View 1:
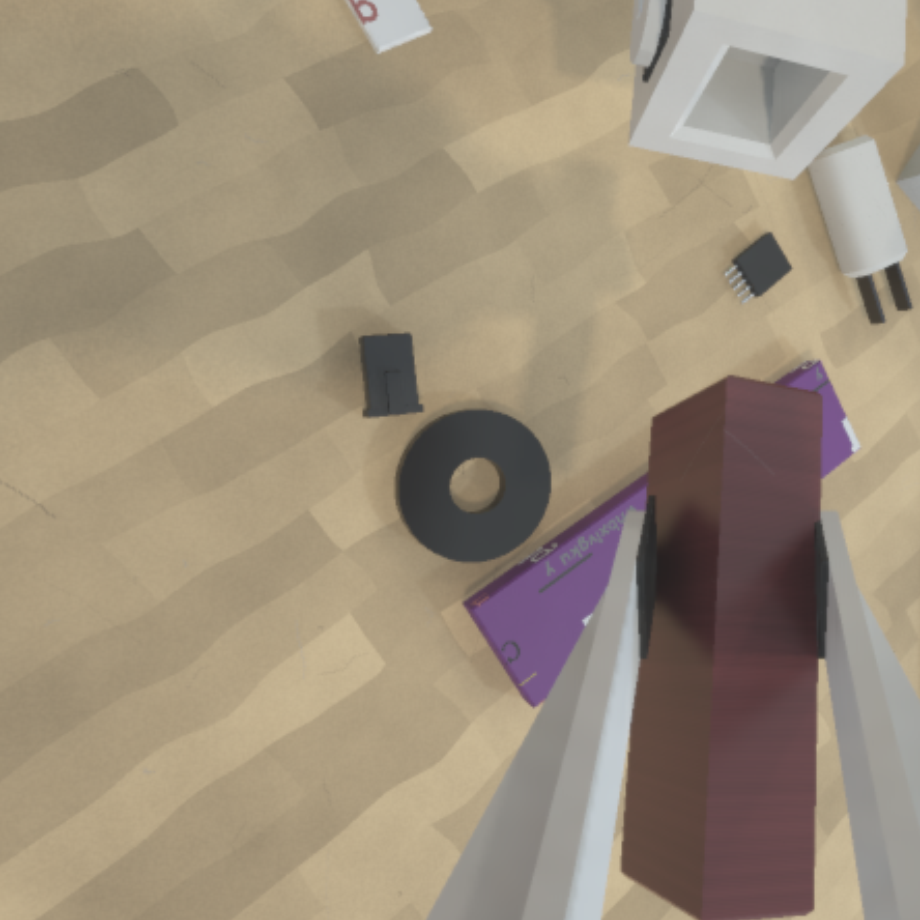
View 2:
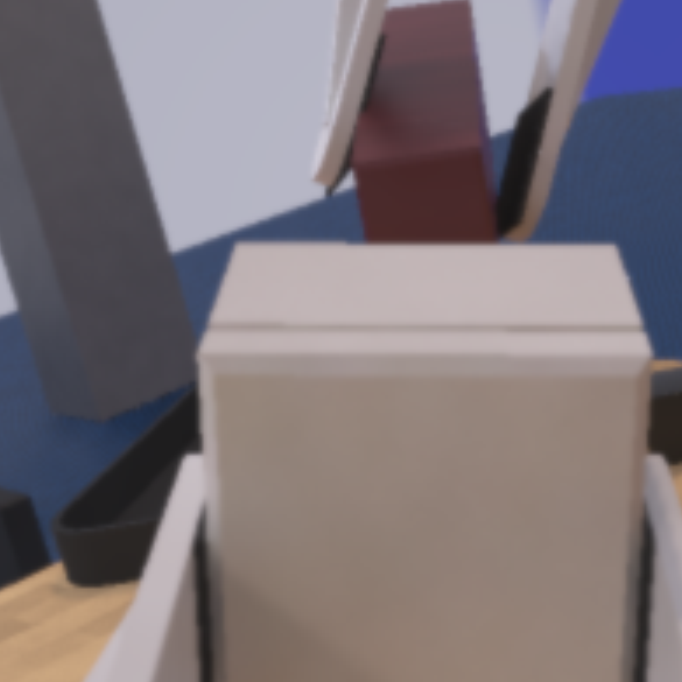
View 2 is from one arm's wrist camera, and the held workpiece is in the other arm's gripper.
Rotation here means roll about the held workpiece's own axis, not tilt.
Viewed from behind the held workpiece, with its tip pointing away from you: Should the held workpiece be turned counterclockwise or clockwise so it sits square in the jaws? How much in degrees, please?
Counterclockwise, 27°
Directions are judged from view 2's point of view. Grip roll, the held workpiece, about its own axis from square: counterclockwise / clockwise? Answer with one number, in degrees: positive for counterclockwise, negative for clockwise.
27
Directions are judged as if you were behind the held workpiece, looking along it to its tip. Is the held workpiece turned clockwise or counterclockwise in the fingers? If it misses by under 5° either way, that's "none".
Clockwise
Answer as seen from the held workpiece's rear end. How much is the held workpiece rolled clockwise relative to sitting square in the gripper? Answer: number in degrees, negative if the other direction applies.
27
